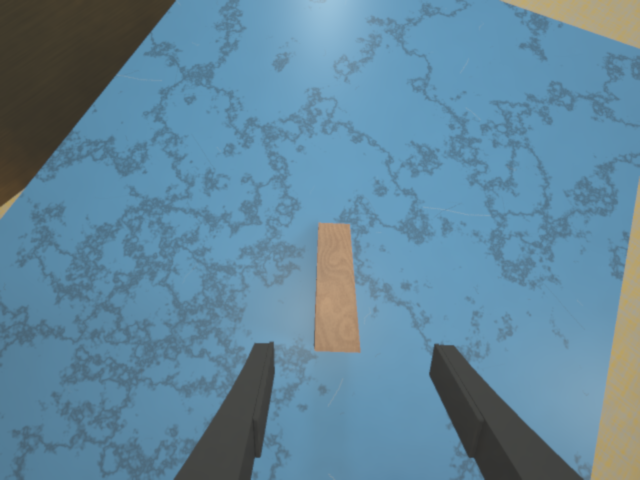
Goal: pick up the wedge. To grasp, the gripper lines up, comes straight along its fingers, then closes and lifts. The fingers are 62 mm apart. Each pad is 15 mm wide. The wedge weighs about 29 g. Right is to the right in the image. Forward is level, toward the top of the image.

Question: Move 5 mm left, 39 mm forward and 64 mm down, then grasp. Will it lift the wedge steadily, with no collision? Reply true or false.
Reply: true

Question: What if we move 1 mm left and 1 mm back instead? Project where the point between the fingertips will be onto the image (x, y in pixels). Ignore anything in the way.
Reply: [350, 361]

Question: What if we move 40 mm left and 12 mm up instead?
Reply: [245, 361]

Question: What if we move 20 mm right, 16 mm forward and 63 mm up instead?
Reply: [484, 304]
